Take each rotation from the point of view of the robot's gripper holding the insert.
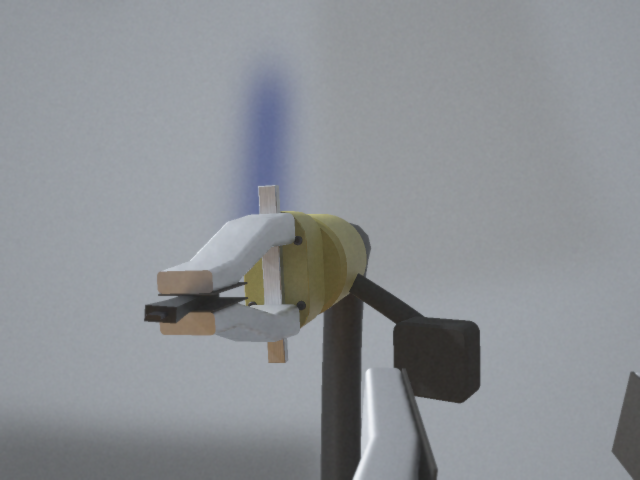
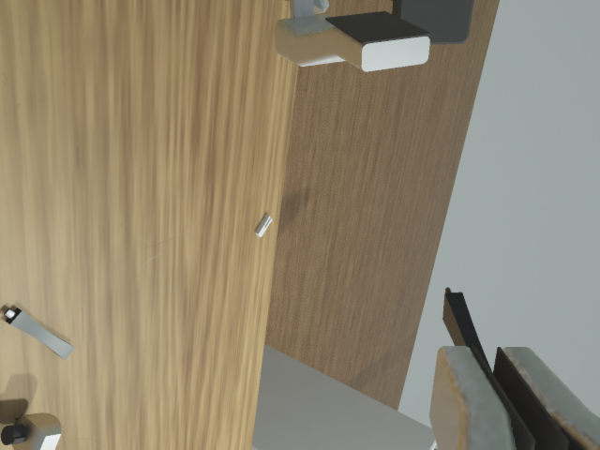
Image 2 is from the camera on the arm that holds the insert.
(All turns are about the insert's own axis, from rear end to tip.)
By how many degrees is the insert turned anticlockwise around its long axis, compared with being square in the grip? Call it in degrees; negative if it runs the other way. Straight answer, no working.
+6
